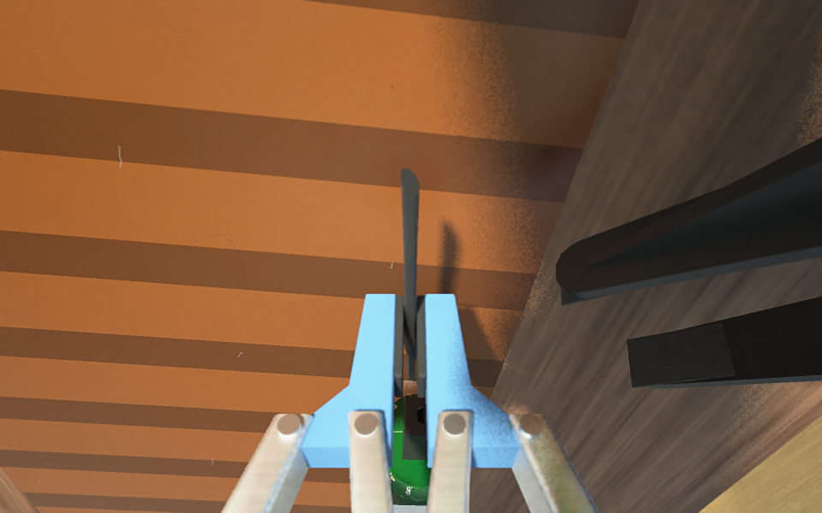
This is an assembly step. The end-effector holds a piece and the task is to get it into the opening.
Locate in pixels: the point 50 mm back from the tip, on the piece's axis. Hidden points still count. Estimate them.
(410, 248)
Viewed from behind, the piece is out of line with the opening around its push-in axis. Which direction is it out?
Counterclockwise
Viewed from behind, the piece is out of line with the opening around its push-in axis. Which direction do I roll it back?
Clockwise
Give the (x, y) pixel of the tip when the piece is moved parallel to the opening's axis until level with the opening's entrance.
(406, 414)
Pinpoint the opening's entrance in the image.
(420, 415)
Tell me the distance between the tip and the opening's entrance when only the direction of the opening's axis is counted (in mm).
21.1 mm
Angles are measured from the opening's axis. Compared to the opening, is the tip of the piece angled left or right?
Right.
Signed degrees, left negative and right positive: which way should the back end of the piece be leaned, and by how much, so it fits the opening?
+3°
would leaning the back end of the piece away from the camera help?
yes
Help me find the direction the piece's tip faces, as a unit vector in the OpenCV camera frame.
[0.00, 0.72, 0.70]
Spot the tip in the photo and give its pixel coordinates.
(410, 374)
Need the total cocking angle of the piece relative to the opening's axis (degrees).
5°
